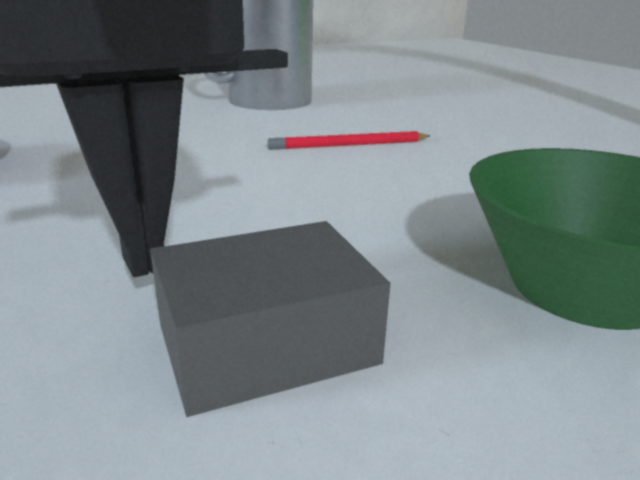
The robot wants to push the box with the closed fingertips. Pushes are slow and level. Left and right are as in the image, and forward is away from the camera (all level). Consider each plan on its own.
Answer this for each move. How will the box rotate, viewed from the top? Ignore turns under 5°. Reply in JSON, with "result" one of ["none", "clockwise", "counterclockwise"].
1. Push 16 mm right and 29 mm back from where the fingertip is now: {"result": "counterclockwise"}
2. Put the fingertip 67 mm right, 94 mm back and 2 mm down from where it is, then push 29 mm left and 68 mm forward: {"result": "clockwise"}
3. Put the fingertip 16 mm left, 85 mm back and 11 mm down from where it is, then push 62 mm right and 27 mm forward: {"result": "counterclockwise"}
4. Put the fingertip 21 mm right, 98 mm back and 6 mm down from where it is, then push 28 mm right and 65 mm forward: {"result": "clockwise"}
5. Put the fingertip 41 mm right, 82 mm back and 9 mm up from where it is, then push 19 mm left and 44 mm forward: {"result": "clockwise"}
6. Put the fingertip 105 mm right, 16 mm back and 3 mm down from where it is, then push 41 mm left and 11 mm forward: {"result": "counterclockwise"}
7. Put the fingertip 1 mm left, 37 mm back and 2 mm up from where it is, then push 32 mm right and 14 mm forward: {"result": "clockwise"}
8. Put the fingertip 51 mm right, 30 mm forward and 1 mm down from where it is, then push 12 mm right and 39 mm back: {"result": "clockwise"}
